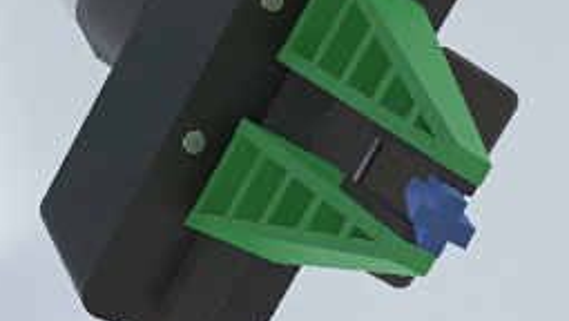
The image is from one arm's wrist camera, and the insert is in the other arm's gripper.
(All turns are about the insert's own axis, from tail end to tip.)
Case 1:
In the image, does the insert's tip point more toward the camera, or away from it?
Toward
